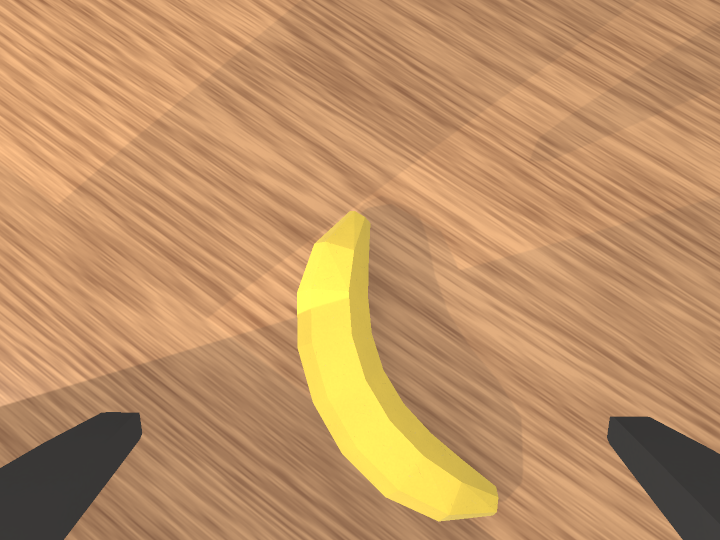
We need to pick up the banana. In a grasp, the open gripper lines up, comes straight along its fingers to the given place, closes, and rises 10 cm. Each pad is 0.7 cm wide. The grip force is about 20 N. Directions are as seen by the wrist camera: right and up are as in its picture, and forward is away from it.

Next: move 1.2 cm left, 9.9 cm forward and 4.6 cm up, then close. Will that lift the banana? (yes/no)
yes
